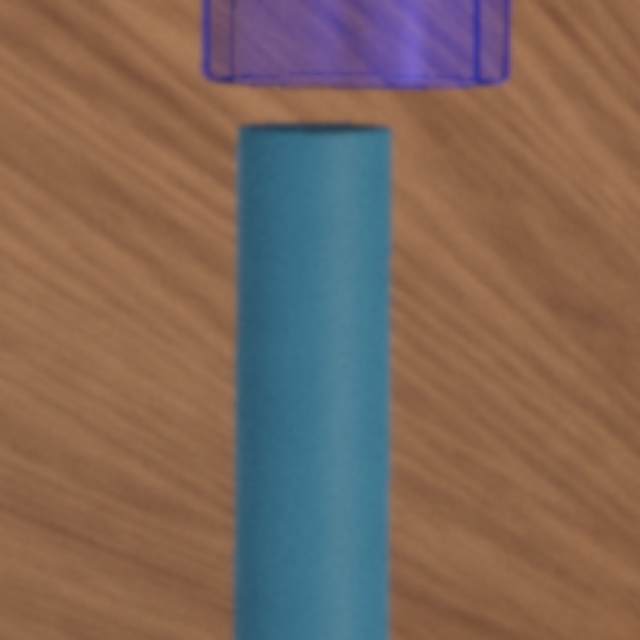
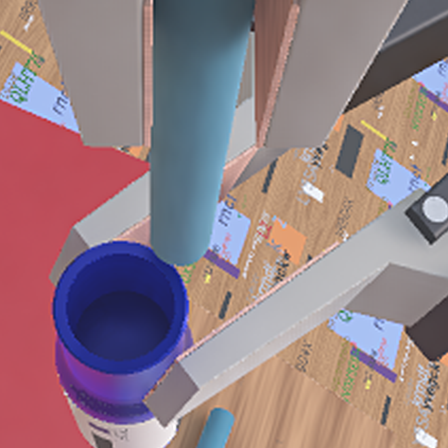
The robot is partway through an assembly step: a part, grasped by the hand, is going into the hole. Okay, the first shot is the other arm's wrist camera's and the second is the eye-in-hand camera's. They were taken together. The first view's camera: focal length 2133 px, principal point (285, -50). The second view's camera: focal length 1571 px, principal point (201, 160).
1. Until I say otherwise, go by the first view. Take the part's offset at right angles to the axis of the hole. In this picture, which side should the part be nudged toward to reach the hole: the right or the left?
It should be nudged toward the right.

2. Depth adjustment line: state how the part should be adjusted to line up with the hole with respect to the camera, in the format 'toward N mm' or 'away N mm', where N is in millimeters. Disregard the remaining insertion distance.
away 13 mm
